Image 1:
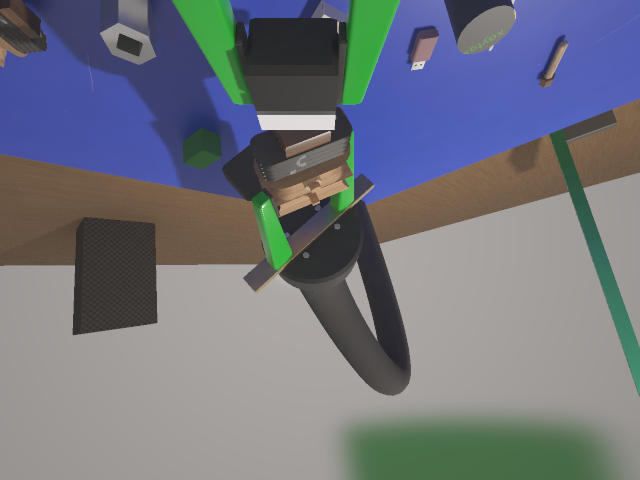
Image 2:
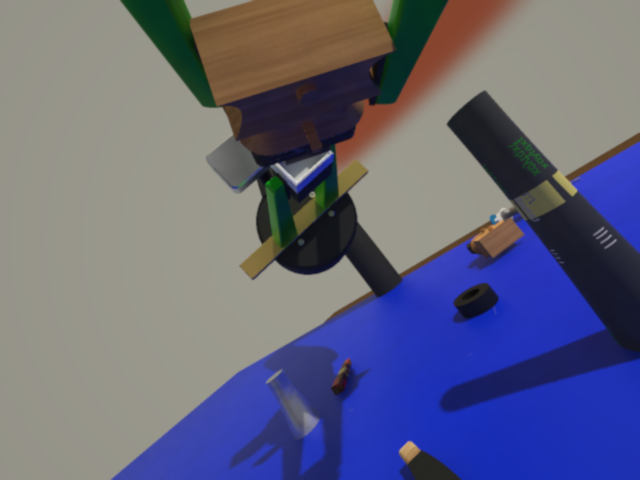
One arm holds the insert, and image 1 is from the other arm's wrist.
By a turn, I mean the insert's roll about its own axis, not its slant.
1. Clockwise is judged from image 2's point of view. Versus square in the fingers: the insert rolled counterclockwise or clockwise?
Counterclockwise

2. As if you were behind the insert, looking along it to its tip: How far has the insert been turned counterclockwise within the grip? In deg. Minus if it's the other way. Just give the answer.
+19
